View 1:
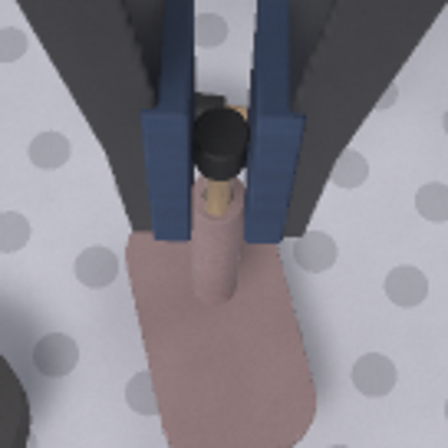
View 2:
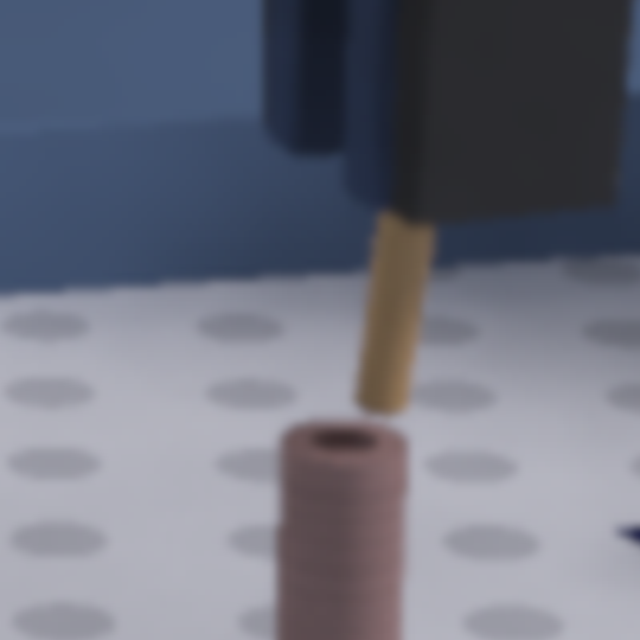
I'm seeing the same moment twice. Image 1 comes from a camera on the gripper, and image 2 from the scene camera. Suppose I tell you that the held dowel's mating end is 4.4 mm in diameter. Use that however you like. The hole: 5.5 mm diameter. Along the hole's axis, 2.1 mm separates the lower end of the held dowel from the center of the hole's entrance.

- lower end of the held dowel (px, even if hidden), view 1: [217, 205]
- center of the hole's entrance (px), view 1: [218, 195]
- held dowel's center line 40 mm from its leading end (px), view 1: [221, 133]
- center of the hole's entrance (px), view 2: [344, 440]
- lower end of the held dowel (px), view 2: [379, 411]
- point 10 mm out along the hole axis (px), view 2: [348, 318]
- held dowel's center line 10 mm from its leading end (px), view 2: [397, 287]
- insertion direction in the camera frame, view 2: [-0.05, 0.89, 0.45]
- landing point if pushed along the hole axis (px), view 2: [378, 436]
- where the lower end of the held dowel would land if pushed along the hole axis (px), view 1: [217, 209]

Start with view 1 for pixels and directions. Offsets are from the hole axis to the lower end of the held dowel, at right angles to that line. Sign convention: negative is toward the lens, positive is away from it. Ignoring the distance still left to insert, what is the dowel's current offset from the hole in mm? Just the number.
-2.9

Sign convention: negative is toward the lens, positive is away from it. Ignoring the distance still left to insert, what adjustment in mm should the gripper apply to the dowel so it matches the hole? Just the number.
2.9

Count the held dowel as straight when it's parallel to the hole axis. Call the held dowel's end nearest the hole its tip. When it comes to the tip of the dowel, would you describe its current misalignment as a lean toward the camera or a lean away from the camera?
Away

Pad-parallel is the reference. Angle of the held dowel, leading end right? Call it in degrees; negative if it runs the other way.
0
